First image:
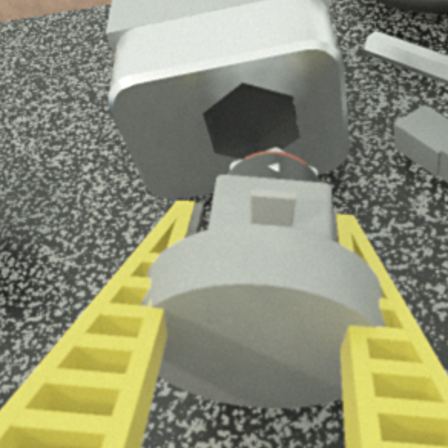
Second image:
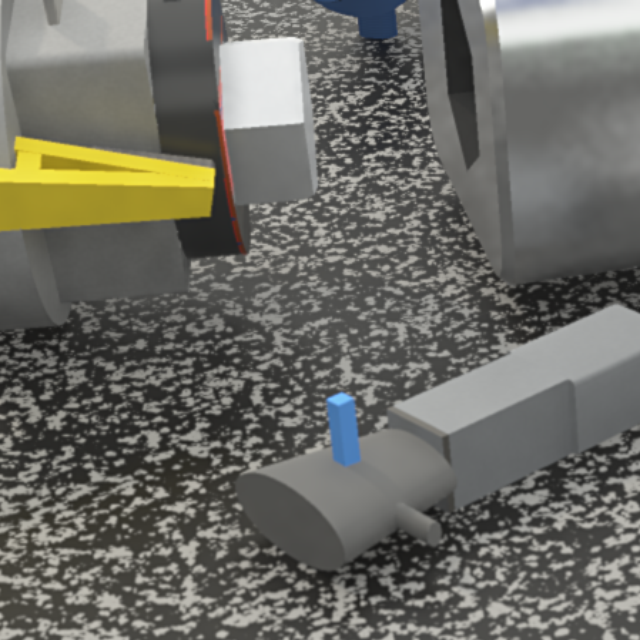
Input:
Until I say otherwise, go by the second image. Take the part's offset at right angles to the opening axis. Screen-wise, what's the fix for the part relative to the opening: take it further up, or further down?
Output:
Take it further up on the screen.

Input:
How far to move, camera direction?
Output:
3.1 mm away from the camera.

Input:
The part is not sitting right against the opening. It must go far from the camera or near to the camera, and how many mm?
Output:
Far from the camera, by 3.1 mm.

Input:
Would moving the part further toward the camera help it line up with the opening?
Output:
No

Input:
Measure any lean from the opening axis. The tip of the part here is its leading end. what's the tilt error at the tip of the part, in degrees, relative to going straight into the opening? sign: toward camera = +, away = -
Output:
+8°

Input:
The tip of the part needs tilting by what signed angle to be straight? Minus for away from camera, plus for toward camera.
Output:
-8°

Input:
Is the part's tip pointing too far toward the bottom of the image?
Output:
Yes
